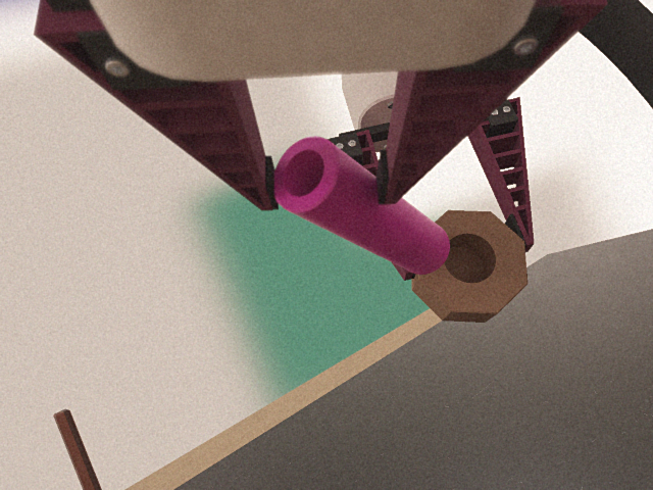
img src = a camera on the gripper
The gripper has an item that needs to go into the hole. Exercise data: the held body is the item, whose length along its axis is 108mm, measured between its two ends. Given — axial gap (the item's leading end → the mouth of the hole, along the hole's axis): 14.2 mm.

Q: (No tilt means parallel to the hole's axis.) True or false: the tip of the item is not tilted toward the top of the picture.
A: False
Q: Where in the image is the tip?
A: (423, 248)
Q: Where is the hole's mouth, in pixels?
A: (469, 257)
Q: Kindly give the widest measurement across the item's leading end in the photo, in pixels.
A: 54 px
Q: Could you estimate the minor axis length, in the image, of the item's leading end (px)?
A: 48 px
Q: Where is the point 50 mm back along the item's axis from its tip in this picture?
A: (379, 220)
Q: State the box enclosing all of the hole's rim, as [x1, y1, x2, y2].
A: [443, 233, 495, 283]
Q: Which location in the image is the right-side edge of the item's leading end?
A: (449, 244)
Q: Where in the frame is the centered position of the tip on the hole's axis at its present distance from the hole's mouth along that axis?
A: (476, 249)
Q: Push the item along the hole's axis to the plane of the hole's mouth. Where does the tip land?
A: (419, 256)
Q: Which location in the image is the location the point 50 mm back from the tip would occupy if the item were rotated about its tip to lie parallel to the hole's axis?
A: (442, 208)
